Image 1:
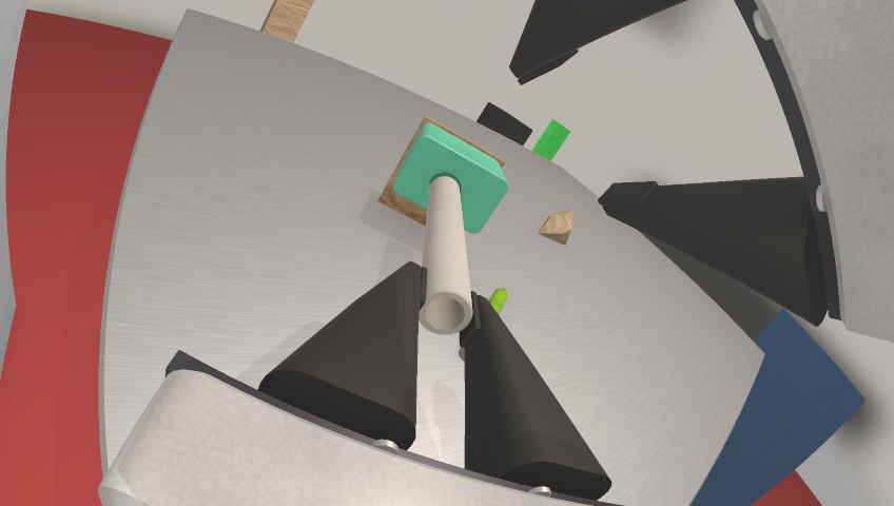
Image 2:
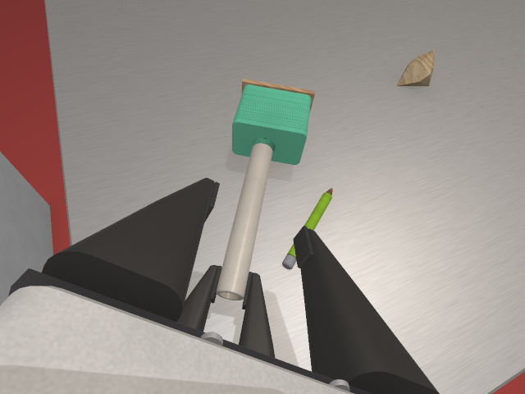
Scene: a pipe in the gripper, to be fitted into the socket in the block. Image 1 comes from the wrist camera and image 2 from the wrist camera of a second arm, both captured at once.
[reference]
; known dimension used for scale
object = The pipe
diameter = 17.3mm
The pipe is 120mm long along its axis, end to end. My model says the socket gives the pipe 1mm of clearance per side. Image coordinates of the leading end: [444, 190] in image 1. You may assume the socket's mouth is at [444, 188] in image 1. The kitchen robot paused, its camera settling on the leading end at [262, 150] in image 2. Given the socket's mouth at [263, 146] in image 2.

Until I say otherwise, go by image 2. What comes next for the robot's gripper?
It's lined up and straight, so slide it straight in.
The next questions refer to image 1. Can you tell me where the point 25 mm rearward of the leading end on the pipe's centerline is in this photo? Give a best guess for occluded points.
[444, 206]
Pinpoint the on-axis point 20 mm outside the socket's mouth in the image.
[444, 200]
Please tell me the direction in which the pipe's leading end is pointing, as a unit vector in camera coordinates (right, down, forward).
[0.00, -0.47, 0.88]
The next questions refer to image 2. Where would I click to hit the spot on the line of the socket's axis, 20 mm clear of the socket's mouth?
[259, 164]
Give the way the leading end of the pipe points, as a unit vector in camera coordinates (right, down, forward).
[0.17, -0.80, 0.57]
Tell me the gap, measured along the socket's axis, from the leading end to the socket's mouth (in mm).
5 mm
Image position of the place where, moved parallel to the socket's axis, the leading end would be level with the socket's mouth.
[263, 146]
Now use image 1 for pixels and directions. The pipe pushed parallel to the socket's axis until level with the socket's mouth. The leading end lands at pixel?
[444, 187]
